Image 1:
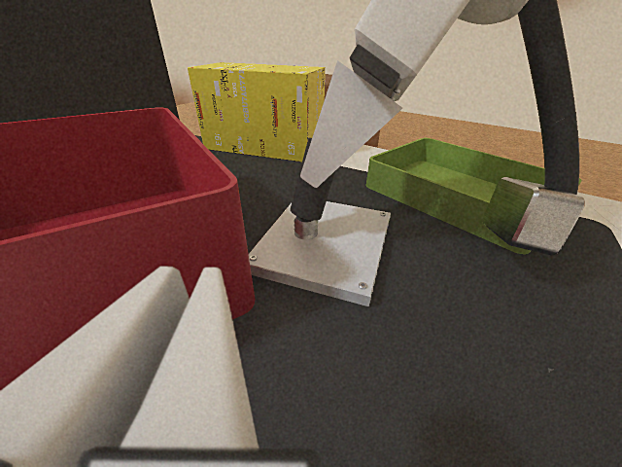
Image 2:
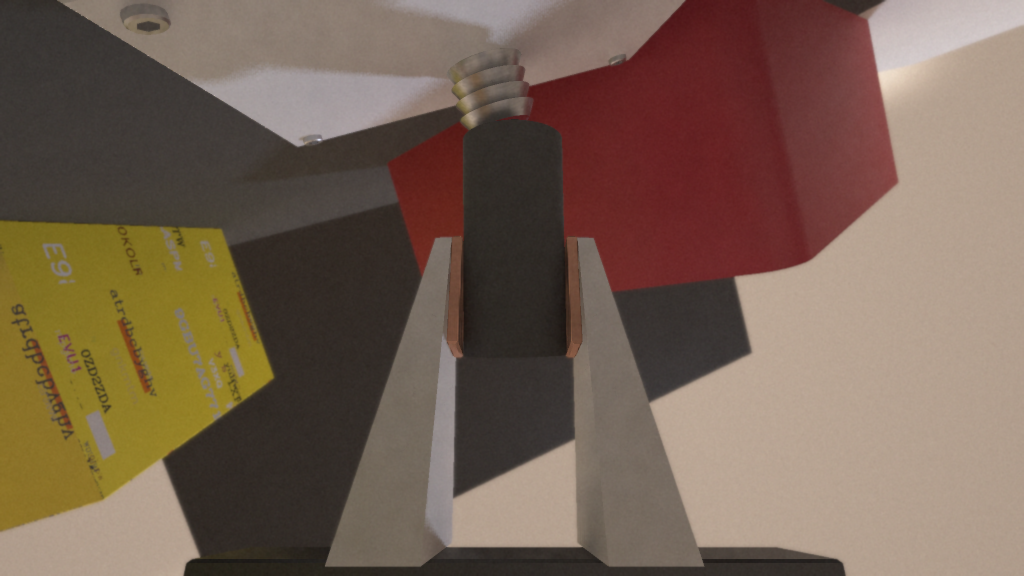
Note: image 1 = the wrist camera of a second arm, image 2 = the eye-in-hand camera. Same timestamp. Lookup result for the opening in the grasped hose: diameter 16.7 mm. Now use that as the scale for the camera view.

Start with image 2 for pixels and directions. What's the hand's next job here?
Swing the grasped hose's back end 14° right and 13° away from the camera, pivoting on its leading end. Move the grasped hose 2 mm left. Then slide it straight on.
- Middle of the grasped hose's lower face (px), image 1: (305, 213)
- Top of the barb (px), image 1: (306, 217)
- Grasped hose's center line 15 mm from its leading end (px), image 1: (311, 192)
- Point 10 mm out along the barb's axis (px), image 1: (306, 203)
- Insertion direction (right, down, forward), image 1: [-0.01, 0.82, 0.58]
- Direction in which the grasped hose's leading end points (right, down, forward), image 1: [-0.27, 0.89, 0.38]
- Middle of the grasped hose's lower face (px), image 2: (512, 139)
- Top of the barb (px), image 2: (500, 125)
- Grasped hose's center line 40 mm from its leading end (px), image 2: (515, 326)
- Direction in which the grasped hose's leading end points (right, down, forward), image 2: [-0.01, -1.00, 0.09]
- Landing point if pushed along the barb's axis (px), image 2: (508, 123)
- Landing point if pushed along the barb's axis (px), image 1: (305, 218)

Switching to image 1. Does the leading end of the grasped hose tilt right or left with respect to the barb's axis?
Left

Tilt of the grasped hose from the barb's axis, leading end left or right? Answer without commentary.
Left
